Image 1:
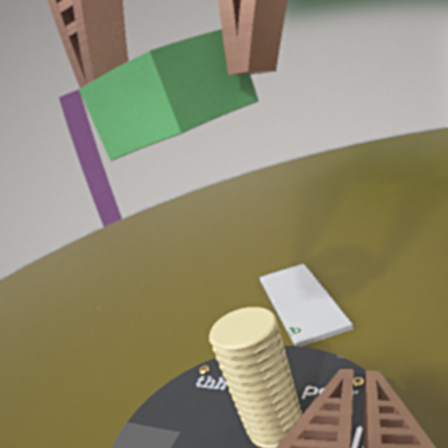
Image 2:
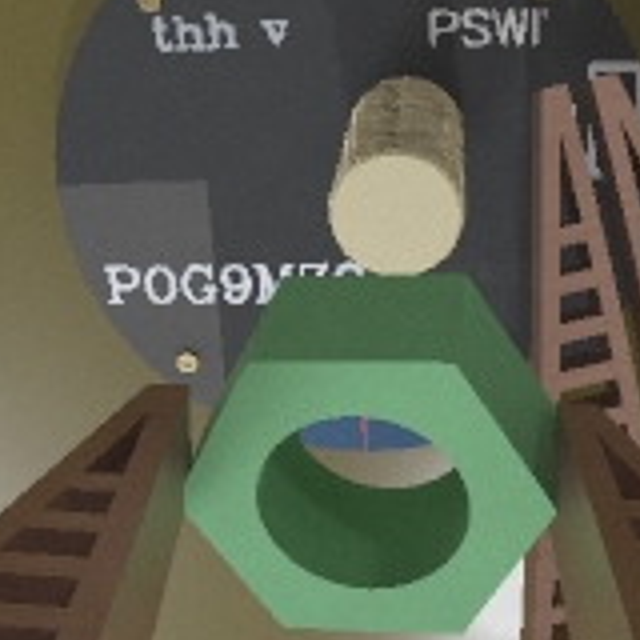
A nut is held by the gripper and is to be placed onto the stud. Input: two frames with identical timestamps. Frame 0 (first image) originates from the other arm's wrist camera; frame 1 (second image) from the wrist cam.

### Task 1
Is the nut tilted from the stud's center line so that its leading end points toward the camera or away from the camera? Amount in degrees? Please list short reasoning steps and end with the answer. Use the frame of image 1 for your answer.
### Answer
If it were straight, the nut would be seen about 87° from end-on
It's seen about 86° from end-on
Its tail end leans 87 - 86 = 1° toward the camera, so its leading end points away from the camera
Answer: away, 1°
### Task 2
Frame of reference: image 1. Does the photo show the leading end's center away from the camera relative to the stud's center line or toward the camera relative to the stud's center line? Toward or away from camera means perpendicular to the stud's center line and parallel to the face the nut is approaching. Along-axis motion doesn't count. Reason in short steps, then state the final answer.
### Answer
Image 1: leading end at [184, 124], stud at [241, 325]
Image 2: leading end at [384, 409], stud at [396, 215]
Let g be the gap along the axis, d the offset away from image 1's camera, and s the offset to the right in image 1
s ≈ 0.5 mm
In image 1 it looks 56.1 mm out along the axis: 0.85 g + 0.52 d = 56.1
In image 2 it looks 24.4 mm out along the axis: 0.35 g - 0.68 d - 0.64 s = 24.4
Solving: g = 67.1 mm, d = -1.8 mm
Answer: toward
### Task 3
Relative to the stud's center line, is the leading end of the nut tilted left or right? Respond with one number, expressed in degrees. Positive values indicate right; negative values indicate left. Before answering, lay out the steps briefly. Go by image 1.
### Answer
Leading end at [184, 124]
20 mm back along its center line: [159, 58]
If it were straight, that would be at [166, 55]
The difference has a component of 7.9 px left
At about 3.98 px/mm, that's 7.9 / 3.98 = 2.0 mm
Its tail end leans asin(2.0 / 20) = 6° that way, so its leading end points right
Answer: +6
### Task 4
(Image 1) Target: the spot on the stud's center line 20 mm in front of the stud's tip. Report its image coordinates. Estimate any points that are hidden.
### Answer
[225, 273]
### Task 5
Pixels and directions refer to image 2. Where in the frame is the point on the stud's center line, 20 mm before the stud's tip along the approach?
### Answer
[390, 259]
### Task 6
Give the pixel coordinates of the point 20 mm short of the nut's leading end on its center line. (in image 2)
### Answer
[362, 504]
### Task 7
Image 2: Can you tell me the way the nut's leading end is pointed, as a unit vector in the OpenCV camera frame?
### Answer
[0.21, -0.54, 0.82]
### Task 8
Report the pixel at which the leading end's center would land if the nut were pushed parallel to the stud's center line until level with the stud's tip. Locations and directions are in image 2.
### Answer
[405, 222]
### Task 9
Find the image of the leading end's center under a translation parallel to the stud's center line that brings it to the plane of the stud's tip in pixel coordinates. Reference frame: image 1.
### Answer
[244, 327]
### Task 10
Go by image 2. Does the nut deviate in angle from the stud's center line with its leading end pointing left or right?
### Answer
right
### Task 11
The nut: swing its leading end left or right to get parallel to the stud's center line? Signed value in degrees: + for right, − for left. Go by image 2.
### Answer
-3
